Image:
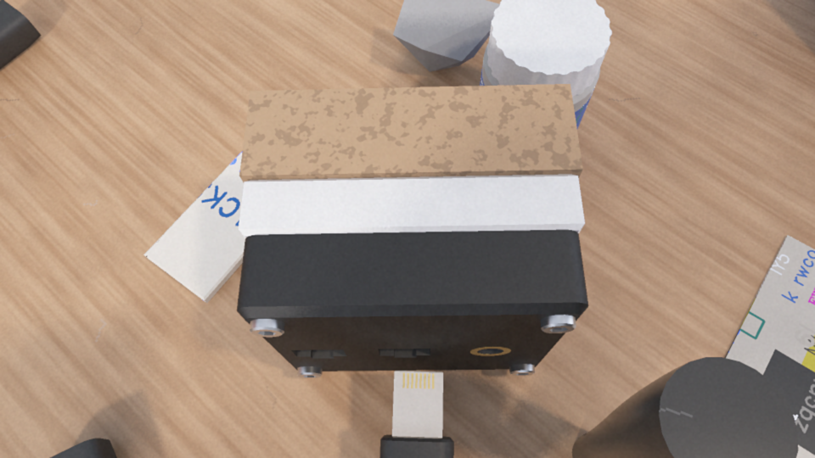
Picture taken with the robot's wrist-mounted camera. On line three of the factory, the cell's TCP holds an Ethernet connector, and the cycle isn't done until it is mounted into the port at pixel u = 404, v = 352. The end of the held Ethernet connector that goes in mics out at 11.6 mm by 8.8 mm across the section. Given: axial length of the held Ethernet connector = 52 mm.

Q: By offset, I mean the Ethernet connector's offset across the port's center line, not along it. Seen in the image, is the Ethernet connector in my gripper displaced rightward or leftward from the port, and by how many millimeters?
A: Rightward, 3.3 mm
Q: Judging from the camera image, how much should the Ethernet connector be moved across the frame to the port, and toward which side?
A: 3.3 mm toward the left
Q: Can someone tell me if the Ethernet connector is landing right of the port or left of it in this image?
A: It's landing right of it.
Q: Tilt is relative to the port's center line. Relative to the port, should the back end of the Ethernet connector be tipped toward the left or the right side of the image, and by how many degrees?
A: Toward the right side, 2.0 degrees
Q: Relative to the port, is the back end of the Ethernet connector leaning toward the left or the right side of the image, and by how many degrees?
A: Toward the left side, 2.0 degrees
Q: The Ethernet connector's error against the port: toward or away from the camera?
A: Away
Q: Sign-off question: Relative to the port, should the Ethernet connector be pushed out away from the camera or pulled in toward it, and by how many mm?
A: In toward the camera, 6.4 mm
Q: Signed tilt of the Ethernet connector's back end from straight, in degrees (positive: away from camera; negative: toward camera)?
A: +8.4°
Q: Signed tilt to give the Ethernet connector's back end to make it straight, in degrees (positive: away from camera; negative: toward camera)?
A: -8.4°
